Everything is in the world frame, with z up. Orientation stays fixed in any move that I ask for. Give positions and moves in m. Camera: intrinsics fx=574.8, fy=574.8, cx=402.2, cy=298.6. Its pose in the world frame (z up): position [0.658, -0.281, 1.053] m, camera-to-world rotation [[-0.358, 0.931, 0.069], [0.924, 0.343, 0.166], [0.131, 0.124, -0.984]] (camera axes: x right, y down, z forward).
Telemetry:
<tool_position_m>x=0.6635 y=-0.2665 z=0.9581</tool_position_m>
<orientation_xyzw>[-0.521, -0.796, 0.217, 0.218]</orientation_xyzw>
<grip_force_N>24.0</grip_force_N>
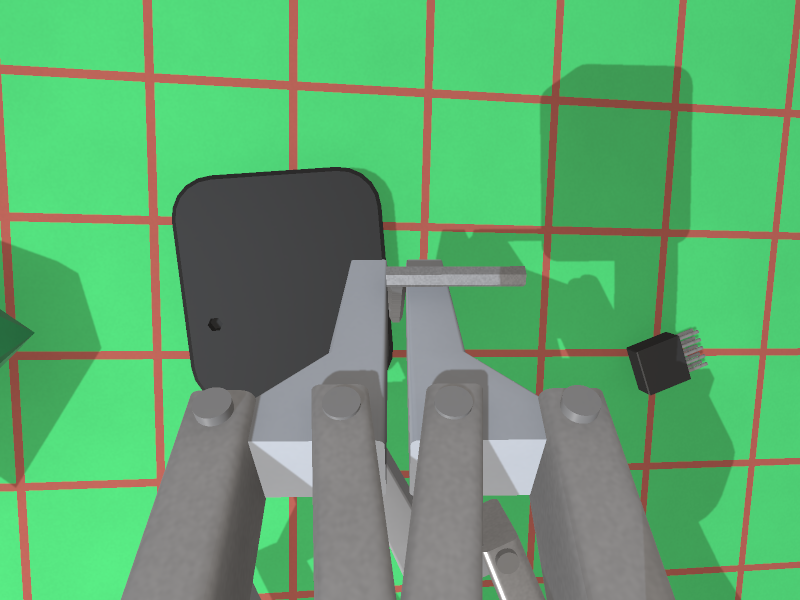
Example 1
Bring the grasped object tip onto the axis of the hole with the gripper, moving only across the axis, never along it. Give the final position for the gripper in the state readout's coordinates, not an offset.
x=0.6813 y=-0.3063 z=0.9581
